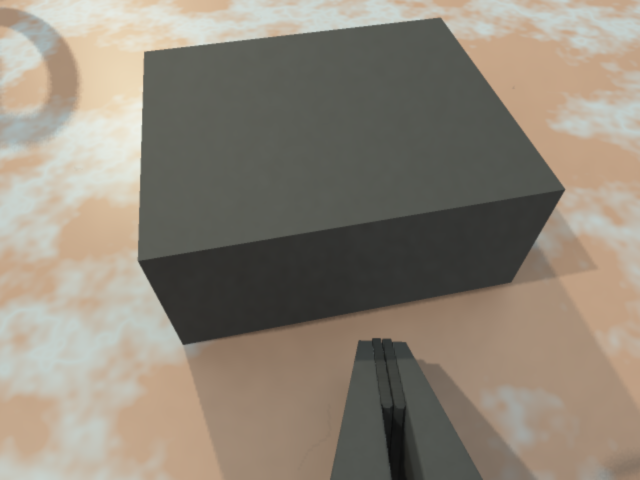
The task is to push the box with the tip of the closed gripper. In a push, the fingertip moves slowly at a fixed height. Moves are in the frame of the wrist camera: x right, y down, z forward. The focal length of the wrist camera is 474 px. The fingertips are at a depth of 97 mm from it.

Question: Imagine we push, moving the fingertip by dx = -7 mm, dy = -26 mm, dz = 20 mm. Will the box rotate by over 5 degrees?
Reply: No.

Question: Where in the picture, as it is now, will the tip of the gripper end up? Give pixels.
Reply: (342, 245)
